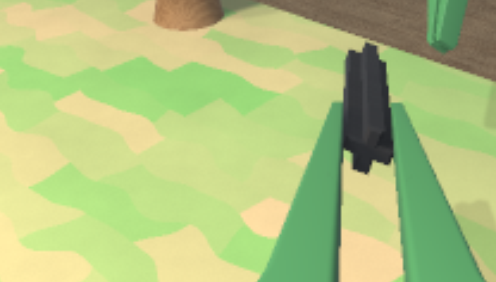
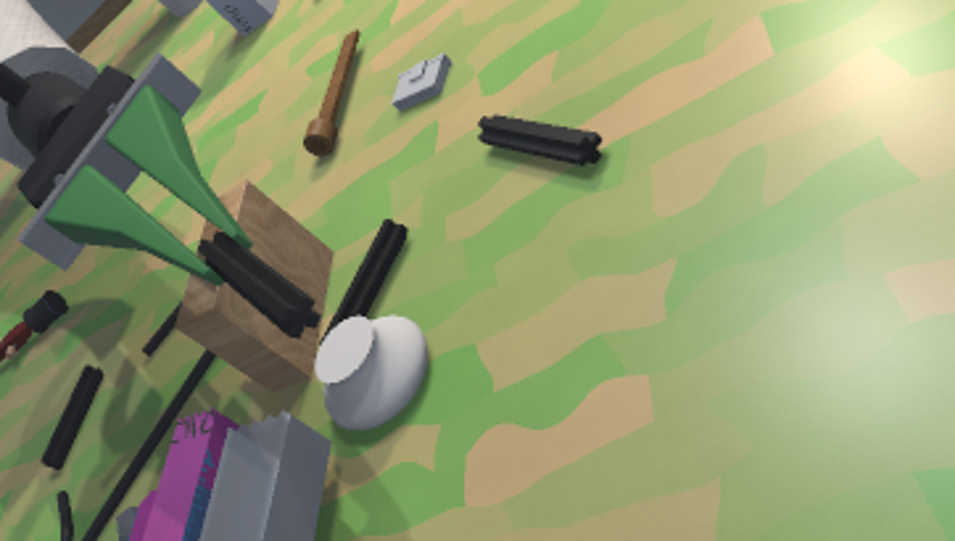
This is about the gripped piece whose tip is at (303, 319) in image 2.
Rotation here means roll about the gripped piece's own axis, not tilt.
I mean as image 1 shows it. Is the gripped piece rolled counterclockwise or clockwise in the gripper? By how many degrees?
19.8 deg clockwise

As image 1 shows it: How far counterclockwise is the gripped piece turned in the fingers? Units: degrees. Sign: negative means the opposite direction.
-19.8

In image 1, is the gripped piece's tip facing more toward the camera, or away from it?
Away

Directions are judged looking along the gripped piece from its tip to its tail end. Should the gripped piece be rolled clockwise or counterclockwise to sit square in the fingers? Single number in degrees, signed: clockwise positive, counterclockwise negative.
19.8
